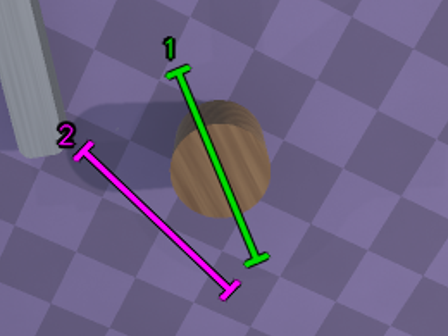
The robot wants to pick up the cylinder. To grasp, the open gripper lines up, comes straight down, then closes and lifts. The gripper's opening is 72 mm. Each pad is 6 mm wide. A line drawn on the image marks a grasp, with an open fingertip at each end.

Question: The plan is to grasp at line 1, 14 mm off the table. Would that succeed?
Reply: Yes
